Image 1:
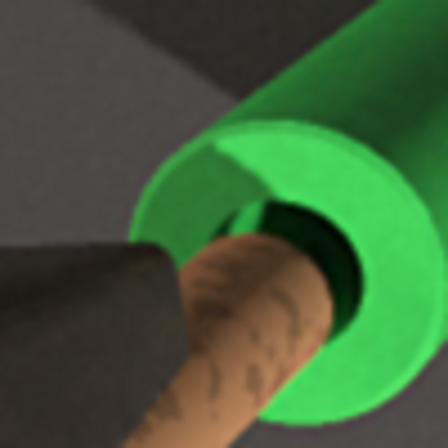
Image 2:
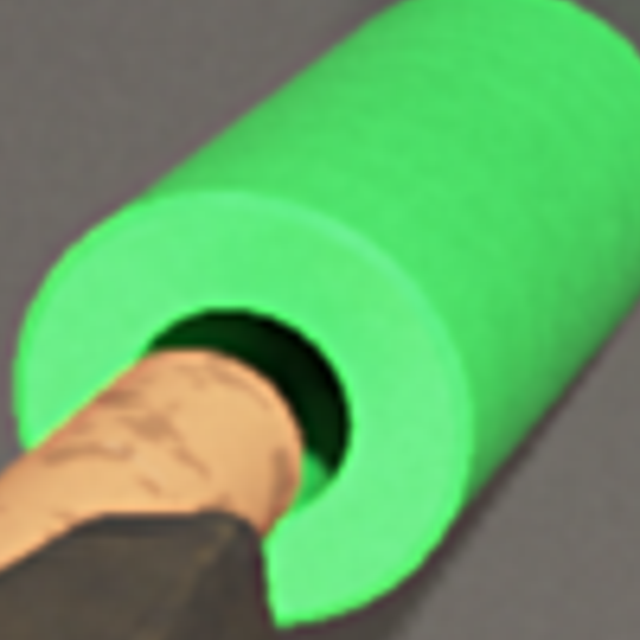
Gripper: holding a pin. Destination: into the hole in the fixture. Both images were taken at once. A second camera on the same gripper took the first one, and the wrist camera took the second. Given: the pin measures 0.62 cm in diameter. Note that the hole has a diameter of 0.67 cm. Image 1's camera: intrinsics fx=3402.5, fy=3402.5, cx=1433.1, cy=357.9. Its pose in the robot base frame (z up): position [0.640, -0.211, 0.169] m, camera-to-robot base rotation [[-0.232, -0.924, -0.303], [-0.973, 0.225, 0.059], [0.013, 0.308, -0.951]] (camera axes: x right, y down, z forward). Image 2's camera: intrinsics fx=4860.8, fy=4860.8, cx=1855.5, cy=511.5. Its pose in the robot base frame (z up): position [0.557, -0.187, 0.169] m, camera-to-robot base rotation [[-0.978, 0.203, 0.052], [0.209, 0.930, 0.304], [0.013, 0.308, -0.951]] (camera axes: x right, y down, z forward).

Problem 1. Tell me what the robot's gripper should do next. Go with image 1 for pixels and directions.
It's lined up and straight, so push it straight in.
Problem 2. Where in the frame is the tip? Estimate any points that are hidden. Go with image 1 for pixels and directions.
(256, 305)
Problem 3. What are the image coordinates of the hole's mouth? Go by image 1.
(284, 276)
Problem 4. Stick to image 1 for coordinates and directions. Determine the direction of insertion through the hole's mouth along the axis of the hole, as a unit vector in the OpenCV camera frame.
[-0.01, -0.31, 0.95]
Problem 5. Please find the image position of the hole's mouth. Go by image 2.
(239, 415)
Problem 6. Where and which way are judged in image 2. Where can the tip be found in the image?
(194, 453)
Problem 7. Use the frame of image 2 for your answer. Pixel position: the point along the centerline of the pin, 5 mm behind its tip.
(138, 506)
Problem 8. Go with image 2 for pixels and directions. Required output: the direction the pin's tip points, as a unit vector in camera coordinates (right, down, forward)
[-0.01, -0.31, 0.95]
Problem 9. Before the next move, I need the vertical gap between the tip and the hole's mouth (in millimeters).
4.2
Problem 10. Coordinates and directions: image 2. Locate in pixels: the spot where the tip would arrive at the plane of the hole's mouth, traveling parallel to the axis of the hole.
(238, 411)
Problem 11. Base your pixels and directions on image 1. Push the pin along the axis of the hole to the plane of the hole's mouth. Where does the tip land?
(287, 276)
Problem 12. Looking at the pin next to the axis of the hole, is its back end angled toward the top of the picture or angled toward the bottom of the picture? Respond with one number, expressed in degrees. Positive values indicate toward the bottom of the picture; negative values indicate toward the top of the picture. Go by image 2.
0
